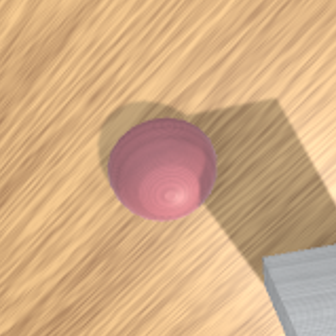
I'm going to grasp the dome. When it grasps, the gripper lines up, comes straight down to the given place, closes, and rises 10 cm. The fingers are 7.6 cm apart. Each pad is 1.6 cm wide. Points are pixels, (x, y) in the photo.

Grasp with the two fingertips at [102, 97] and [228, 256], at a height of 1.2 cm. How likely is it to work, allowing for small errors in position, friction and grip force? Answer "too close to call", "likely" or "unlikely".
unlikely
